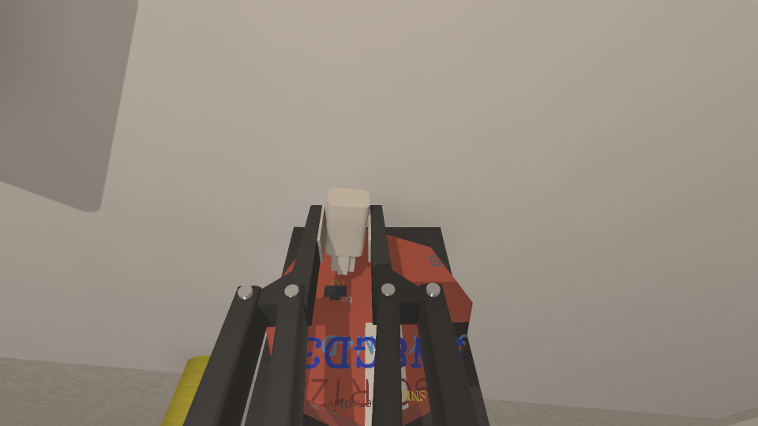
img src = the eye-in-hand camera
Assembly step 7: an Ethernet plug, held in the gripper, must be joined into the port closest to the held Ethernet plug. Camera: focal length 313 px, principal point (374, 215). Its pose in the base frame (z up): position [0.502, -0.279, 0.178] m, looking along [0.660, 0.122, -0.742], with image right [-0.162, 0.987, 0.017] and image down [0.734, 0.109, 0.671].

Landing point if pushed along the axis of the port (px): (344, 284)
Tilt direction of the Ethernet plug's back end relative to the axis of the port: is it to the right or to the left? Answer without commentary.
Right
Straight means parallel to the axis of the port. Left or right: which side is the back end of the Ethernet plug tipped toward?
Right
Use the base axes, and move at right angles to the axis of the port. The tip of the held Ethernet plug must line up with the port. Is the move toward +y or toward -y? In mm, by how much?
4.4 mm -y
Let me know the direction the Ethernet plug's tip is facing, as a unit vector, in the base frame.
[1.00, 0.04, 0.00]
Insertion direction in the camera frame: [-0.02, 0.74, 0.67]
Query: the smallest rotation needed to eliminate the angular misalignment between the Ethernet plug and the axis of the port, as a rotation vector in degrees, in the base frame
[0, 0, 6]
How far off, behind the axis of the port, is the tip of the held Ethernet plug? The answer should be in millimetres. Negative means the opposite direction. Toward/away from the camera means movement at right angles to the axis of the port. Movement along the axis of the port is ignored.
3.4
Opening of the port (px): (335, 290)
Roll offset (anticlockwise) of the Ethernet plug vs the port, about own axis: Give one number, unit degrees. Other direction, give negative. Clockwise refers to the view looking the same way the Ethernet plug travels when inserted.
0.5
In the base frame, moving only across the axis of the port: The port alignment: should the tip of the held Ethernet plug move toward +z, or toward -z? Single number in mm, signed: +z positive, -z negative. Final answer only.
4.0
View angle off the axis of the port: 34.7°
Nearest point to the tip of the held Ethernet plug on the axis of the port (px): (333, 272)
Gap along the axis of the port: 16.1 mm
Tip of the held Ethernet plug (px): (342, 266)
